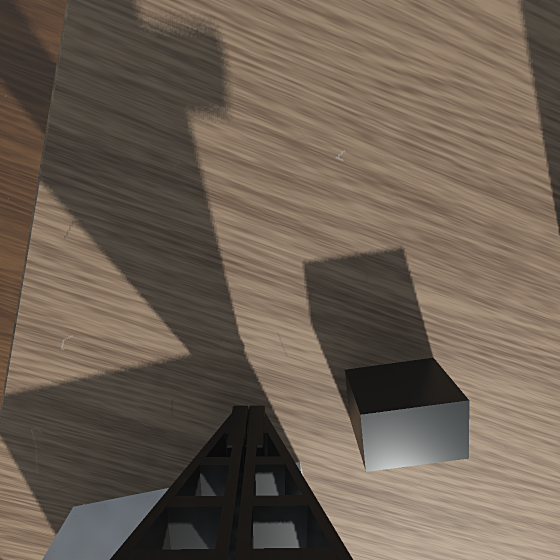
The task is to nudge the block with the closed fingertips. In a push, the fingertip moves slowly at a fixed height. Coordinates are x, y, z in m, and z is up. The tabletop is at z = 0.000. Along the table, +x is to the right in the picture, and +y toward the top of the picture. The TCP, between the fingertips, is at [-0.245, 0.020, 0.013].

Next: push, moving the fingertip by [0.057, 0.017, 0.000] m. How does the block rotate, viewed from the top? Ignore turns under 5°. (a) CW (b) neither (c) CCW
a

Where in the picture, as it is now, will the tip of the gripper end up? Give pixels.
[389, 390]

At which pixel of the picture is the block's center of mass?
[402, 410]

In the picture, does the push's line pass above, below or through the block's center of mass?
Above it
